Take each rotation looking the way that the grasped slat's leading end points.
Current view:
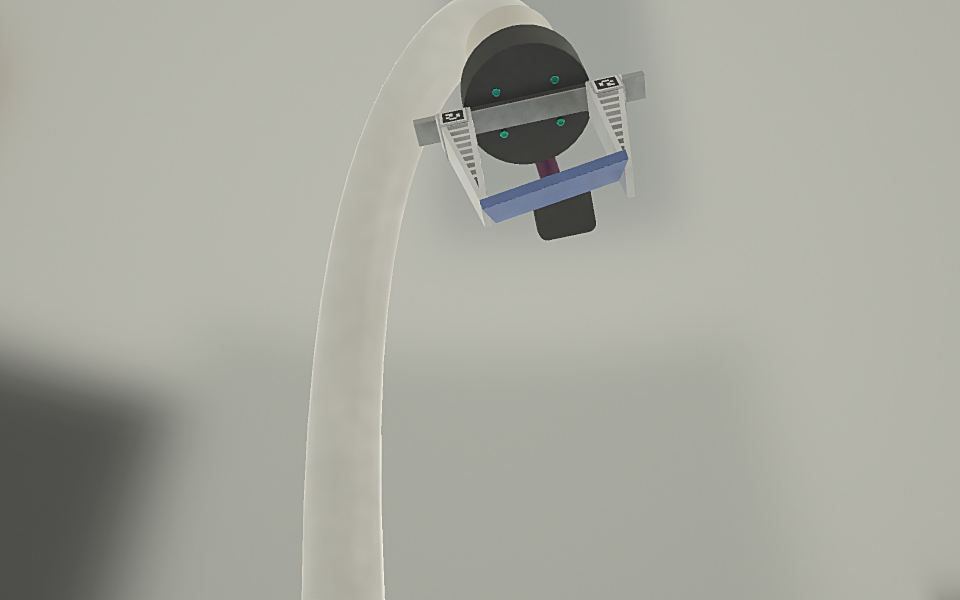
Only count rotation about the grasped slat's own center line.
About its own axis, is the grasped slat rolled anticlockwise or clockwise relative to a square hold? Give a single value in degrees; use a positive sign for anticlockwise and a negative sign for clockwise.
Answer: -7
